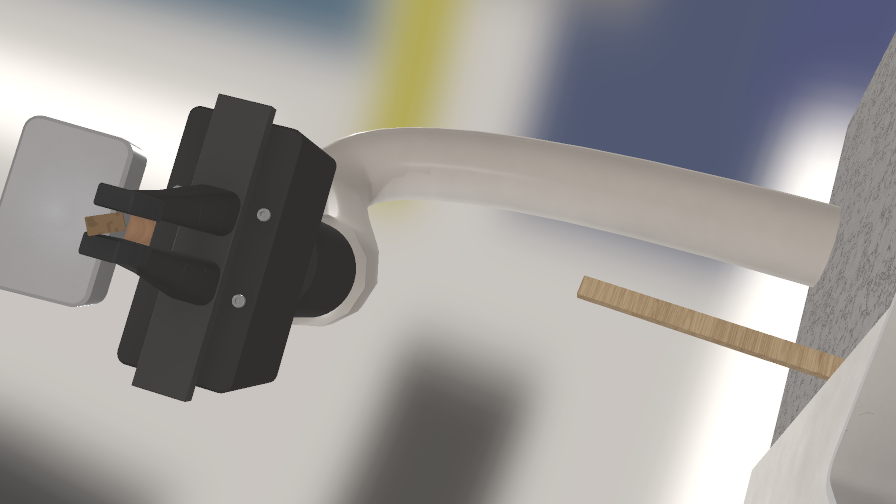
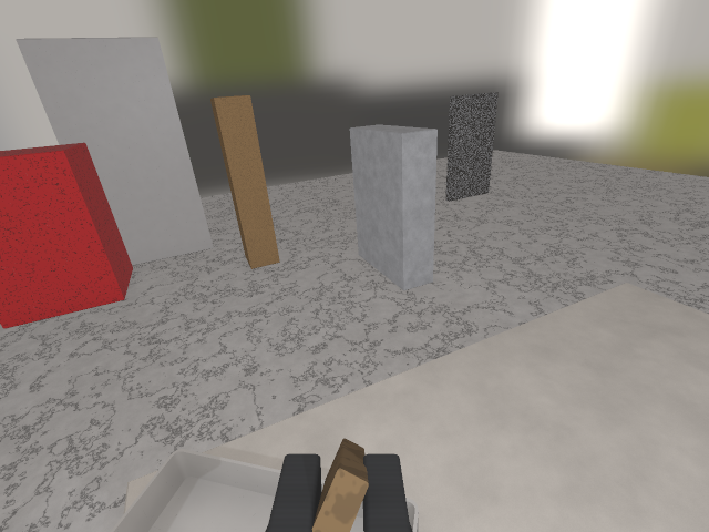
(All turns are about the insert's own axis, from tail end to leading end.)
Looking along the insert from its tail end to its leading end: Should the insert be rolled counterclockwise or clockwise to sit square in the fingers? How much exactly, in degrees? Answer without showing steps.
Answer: counterclockwise, 25.1°
